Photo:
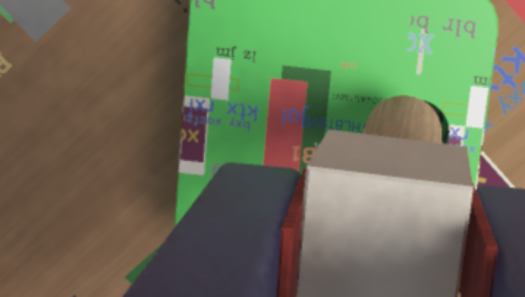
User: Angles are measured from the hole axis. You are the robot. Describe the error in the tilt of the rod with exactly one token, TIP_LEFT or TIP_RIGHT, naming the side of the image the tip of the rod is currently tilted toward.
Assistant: TIP_RIGHT
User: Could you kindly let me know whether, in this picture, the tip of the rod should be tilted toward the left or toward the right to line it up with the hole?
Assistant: The tip should be tilted toward the left.
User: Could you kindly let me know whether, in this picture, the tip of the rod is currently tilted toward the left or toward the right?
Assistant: The tip is tilted toward the right.
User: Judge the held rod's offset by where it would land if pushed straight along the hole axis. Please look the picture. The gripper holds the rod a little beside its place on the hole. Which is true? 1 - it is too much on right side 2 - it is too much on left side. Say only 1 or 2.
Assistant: 2
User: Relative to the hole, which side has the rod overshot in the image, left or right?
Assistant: Left
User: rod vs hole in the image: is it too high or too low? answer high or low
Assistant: high
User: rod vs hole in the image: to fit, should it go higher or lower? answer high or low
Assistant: low
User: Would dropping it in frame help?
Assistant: Yes
